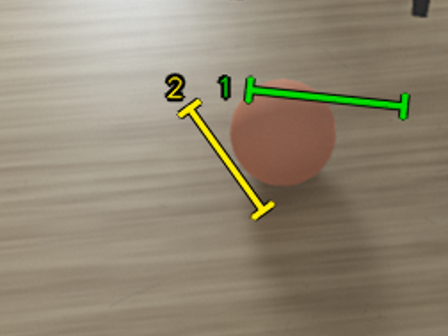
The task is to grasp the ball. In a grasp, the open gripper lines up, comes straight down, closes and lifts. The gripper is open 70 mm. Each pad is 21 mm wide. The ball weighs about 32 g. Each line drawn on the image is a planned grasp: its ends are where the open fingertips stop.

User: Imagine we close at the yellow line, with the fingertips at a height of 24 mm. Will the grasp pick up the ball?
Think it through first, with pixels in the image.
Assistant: Open fingertips: (189, 108) and (263, 210)
Way in: clear.
The fingers overlap it by 13 mm from their tips.
They meet a corner or a slope.
That's too steep for friction to hold.
Answer: No.
